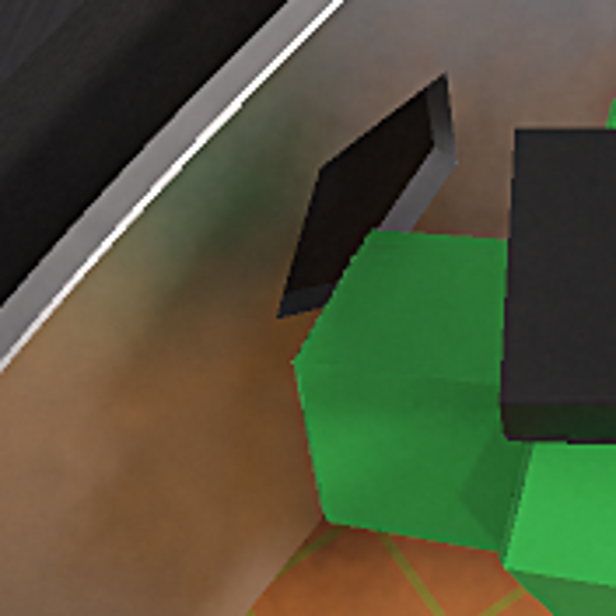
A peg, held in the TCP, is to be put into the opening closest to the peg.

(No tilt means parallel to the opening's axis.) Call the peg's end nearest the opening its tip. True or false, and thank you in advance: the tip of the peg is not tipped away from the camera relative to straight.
False
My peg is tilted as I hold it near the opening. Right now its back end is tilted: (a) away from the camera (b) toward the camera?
b
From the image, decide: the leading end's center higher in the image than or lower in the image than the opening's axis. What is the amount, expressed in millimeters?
17 mm lower
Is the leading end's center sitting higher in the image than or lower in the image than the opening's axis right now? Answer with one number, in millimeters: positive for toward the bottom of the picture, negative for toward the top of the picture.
17
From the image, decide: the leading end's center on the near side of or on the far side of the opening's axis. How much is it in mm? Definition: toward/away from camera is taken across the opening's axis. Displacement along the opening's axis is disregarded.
2 mm to the near side
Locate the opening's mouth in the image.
(375, 205)
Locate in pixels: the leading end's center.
(359, 378)
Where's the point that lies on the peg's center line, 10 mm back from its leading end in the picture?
(442, 389)
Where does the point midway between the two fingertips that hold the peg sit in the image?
(517, 396)
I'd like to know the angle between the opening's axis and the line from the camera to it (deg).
67
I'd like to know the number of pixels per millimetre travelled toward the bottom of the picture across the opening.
8.7
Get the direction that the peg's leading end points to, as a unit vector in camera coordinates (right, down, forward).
[-0.95, -0.10, 0.30]
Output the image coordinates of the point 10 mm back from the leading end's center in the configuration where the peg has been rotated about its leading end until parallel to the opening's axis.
(430, 430)
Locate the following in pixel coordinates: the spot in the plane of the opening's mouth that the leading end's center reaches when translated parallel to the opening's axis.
(284, 322)
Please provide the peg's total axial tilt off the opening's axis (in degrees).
28
